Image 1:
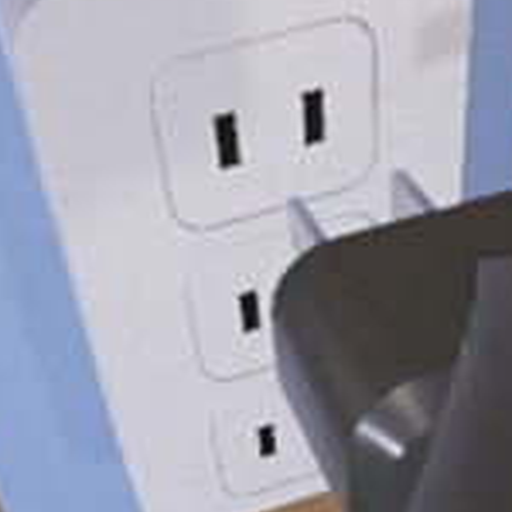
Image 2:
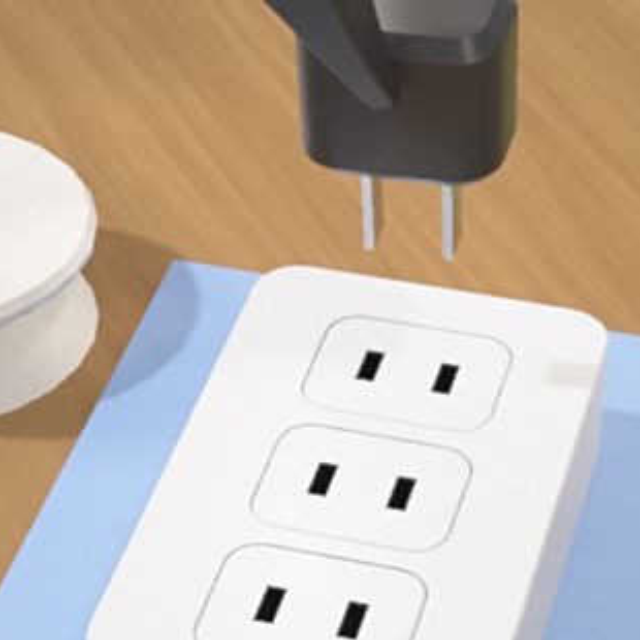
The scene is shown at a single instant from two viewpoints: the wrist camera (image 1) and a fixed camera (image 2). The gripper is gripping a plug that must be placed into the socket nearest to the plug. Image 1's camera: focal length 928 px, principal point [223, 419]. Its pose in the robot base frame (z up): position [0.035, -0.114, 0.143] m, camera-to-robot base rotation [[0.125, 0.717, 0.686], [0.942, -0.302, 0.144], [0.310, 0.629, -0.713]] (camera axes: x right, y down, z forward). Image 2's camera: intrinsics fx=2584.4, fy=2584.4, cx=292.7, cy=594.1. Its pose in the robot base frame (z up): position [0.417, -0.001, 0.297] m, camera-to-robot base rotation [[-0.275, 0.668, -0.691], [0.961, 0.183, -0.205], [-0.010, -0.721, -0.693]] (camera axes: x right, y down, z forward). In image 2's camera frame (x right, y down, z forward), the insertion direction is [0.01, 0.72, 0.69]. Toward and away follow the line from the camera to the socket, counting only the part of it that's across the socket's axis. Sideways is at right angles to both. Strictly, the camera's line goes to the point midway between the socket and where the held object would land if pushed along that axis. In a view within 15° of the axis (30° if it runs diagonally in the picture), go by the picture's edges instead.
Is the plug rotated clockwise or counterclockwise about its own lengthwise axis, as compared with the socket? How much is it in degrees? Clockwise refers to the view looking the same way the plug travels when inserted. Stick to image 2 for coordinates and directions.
0.0°

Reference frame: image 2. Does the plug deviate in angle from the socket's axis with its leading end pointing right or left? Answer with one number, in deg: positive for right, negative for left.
2.7

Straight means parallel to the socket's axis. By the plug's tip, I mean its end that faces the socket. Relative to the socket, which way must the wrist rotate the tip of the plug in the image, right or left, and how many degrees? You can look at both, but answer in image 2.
Left, 2.7 degrees

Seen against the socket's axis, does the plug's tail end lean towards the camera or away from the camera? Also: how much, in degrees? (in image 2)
0.8° towards

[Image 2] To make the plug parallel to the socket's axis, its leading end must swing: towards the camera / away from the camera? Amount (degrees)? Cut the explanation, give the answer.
0.8° towards

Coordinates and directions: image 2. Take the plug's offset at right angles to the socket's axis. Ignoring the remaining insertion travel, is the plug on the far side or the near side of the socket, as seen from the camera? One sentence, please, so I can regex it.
It is on the far side.

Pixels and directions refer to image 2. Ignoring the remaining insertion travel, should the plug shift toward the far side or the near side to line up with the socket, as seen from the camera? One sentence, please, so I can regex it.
It should shift toward the near side.
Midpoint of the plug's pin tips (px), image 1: [344, 205]
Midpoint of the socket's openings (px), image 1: [271, 129]
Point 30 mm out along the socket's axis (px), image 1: [362, 235]
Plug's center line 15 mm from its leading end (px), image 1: [396, 275]
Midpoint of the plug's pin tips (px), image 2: [413, 243]
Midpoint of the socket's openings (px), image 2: [407, 372]
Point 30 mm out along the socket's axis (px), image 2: [411, 222]
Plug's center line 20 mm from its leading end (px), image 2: [410, 137]
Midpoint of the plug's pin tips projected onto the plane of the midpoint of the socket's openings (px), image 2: [410, 367]
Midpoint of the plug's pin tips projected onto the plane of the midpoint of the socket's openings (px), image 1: [270, 120]
